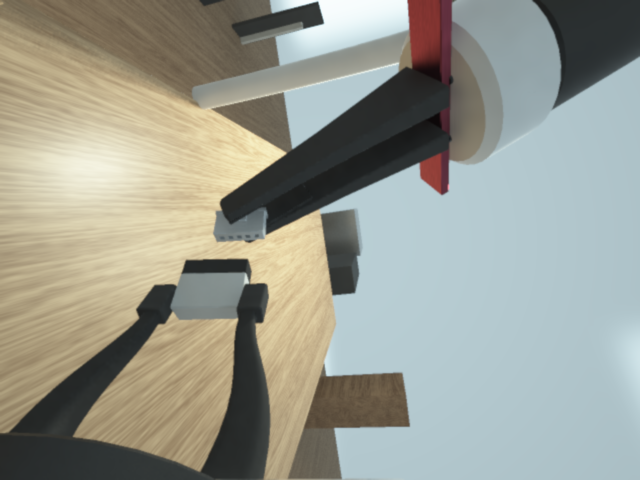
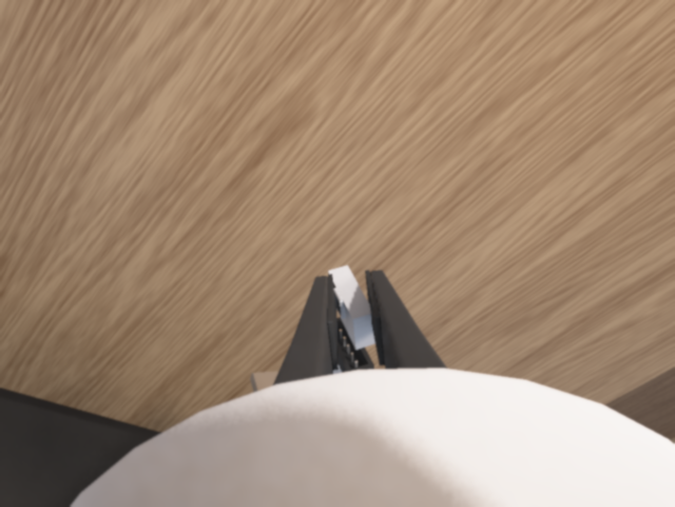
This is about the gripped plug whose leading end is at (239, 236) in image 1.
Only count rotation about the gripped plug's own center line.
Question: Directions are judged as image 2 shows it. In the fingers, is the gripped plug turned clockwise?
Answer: no

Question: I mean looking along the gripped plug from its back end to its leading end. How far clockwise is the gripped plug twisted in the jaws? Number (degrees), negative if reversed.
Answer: -15
